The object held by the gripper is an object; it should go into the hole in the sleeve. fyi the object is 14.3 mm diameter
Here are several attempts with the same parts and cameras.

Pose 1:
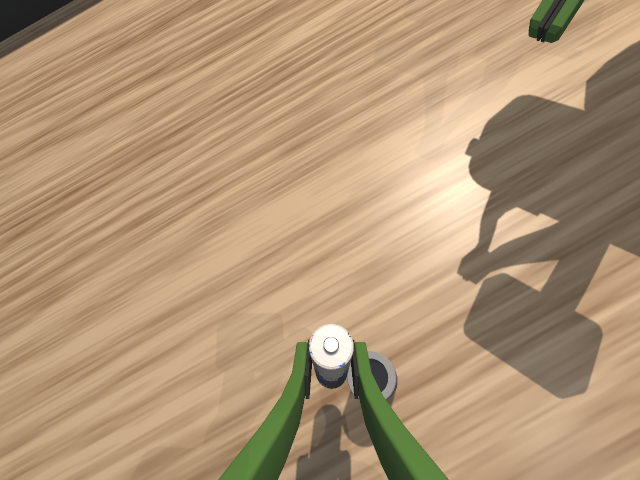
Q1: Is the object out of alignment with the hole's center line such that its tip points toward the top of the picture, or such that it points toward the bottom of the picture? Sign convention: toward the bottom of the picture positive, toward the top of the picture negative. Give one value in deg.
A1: +6
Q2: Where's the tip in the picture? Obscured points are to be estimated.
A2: (331, 371)
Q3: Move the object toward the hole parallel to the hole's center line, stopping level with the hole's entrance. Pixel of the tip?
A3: (332, 371)
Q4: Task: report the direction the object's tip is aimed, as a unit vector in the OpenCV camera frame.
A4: [0.03, 0.51, 0.86]

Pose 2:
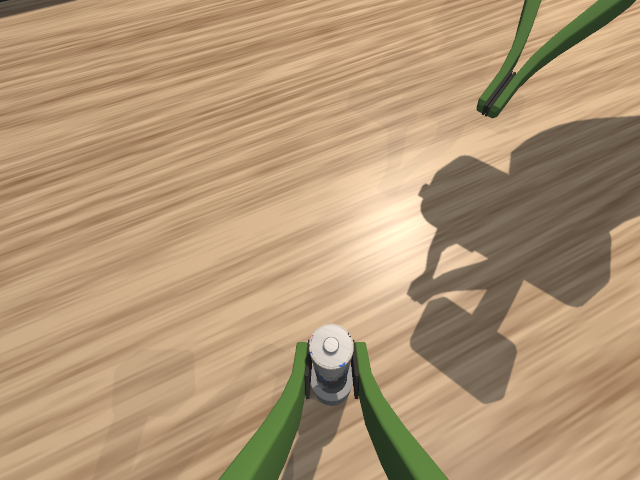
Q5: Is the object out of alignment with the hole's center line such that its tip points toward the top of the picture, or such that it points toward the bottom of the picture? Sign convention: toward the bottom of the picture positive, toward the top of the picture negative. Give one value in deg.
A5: 0
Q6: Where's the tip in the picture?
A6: (331, 371)
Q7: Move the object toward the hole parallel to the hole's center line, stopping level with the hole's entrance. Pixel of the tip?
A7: (331, 376)
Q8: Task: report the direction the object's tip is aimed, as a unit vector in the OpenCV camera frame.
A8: [0.03, 0.51, 0.86]

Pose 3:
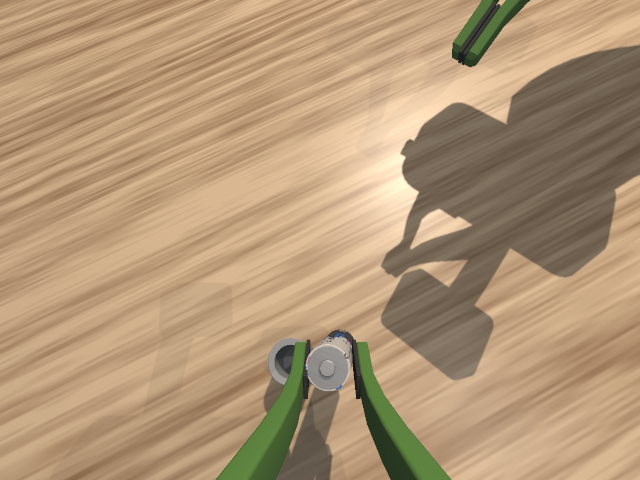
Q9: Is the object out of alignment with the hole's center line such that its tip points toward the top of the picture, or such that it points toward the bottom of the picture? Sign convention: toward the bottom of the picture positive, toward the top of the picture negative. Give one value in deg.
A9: -11
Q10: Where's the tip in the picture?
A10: (340, 345)
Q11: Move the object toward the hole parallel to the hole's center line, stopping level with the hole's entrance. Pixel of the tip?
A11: (340, 345)
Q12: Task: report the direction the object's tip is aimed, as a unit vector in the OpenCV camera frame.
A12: [0.14, 0.17, 0.98]

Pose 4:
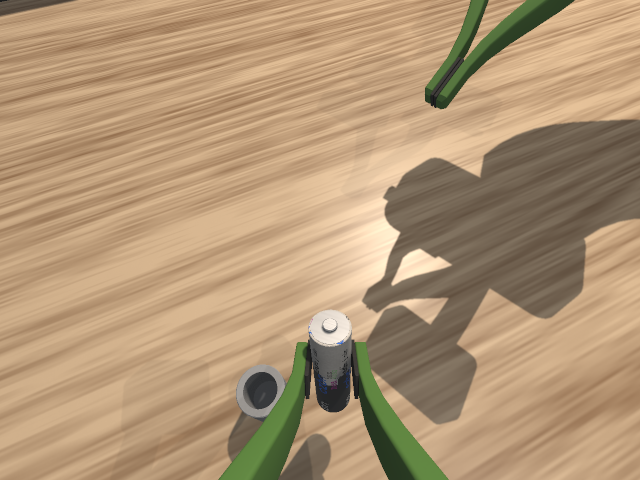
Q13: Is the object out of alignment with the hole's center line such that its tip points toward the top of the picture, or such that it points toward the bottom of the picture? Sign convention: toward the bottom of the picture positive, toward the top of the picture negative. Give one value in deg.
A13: +17
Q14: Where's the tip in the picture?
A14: (333, 395)
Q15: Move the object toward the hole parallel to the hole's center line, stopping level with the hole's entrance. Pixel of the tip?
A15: (333, 396)
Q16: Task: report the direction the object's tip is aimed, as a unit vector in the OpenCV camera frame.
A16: [0.05, 0.76, 0.65]

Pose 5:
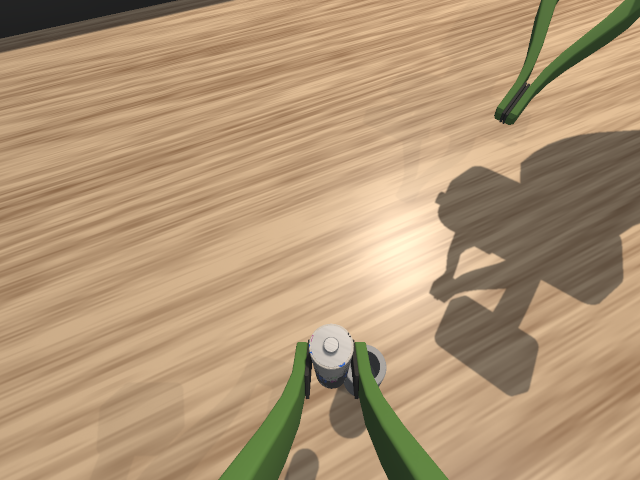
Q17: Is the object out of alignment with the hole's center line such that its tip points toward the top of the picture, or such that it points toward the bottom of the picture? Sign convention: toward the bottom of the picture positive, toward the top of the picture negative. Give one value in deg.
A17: -4
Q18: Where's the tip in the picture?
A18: (331, 371)
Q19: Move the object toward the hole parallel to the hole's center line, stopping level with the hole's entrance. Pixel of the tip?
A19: (331, 381)
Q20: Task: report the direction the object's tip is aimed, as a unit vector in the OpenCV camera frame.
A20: [0.03, 0.51, 0.86]

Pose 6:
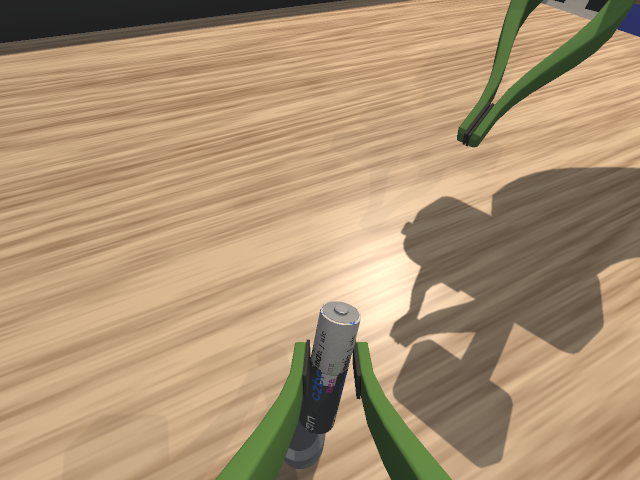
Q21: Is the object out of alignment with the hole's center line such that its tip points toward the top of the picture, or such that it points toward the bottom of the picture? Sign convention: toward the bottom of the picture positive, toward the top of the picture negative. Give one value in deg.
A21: +29
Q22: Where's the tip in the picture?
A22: (316, 418)
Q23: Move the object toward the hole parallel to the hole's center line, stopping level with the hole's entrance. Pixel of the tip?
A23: (316, 422)
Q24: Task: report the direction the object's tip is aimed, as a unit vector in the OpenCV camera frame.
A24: [-0.17, 0.92, 0.35]
